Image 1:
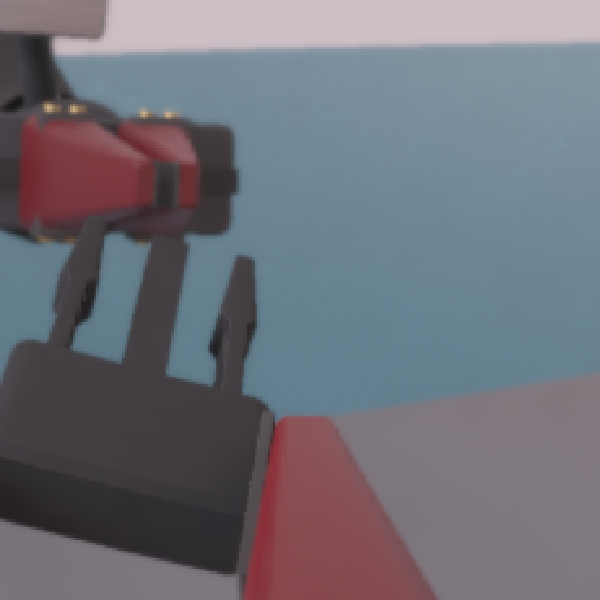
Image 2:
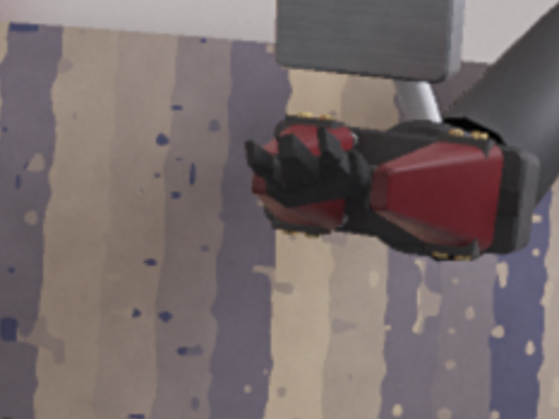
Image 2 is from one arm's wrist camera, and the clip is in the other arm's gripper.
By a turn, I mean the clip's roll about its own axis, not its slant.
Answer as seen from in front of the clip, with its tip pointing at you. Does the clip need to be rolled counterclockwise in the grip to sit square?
No

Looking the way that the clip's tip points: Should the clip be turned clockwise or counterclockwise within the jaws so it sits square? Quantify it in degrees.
18 degrees counterclockwise

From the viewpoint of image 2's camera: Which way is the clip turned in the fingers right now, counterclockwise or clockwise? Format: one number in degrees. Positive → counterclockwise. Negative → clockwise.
+18

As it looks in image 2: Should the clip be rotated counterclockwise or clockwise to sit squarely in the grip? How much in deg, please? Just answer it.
18 degrees clockwise
